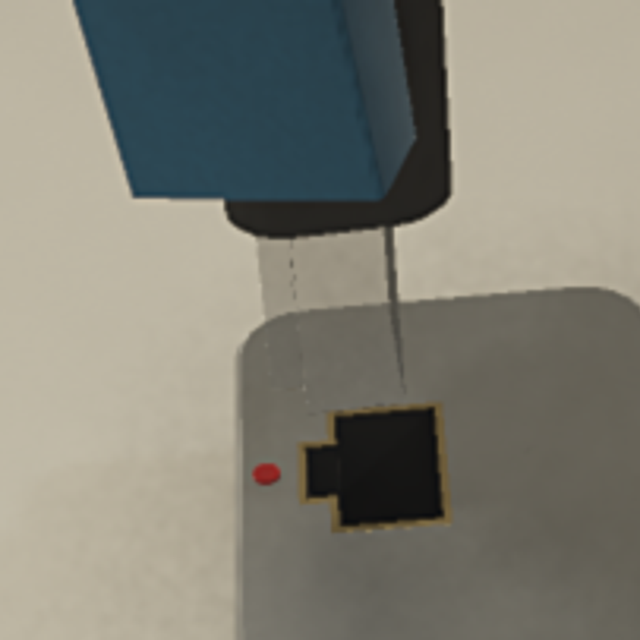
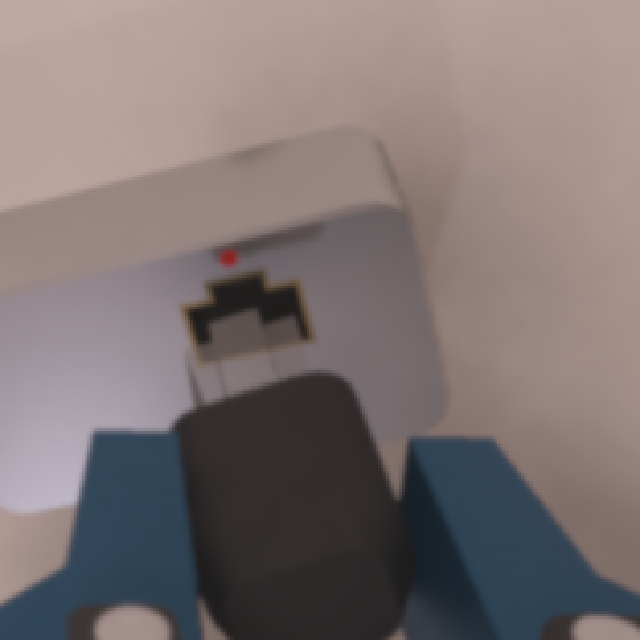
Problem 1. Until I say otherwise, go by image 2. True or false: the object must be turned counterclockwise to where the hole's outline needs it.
False

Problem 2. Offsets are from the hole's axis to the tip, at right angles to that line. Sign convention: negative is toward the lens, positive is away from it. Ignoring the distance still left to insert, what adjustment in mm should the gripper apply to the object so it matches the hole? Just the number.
2

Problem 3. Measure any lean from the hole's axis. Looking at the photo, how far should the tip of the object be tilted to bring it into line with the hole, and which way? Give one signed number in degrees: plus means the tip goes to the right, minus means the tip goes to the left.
4.4°

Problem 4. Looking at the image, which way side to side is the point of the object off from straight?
Left
